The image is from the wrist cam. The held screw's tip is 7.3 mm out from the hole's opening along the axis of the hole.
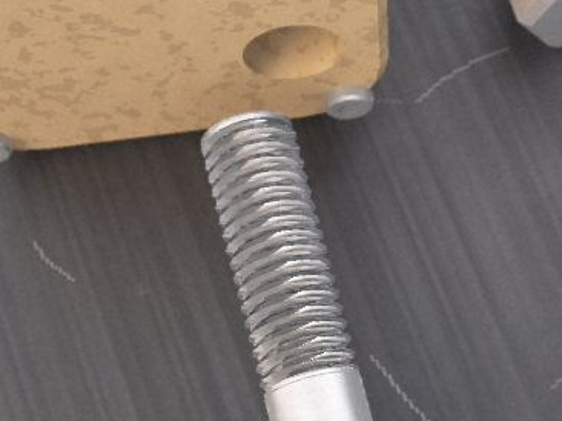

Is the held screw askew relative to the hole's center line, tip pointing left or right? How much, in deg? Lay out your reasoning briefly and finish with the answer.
Tip at (245, 132)
30 mm back along its center line: (305, 360)
If it were straight, that would be at (266, 367)
The difference has a component of 39.2 px right
At about 8.46 px/mm, that's 39.2 / 8.46 = 4.6 mm
Its back end leans asin(4.6 / 30) = 9° that way, so its tip points left
So: Left, 9°
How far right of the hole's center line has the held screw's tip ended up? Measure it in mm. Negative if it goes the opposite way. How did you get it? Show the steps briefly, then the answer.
Tip at (245, 132), hole at (293, 52)
Gap along the axis ≈ 7.3 mm
Pushed straight in, it lands at (241, 78)
Its miss has a component of 54.5 px left
Scale that way ≈ 8.14 px/mm
Offset = 54.5 / 8.14 = 6.7 mm
So: -6.7
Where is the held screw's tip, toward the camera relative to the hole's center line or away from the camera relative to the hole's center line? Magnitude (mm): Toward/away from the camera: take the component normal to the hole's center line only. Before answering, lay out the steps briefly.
Tip at (245, 132), hole at (293, 52)
Gap along the axis ≈ 7.3 mm
Pushed straight in, it lands at (241, 78)
Its miss has a component of 20.9 px away from the camera
Scale that way ≈ 4.08 px/mm
Offset = 20.9 / 4.08 = 5.1 mm
So: Away, 5.1 mm
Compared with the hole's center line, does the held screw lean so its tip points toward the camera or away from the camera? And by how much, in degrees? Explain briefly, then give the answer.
If it were straight, the held screw would be seen about 64° from end-on
It's seen about 64° from end-on
Its back end leans 64 - 64 = 0°
So: 0°
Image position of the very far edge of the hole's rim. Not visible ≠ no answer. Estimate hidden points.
(294, 78)
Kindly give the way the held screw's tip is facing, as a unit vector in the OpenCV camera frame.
[-0.24, -0.95, 0.21]
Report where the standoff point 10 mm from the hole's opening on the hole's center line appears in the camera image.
(301, 129)
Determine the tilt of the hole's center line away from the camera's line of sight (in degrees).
61°
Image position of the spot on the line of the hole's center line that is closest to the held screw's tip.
(299, 108)
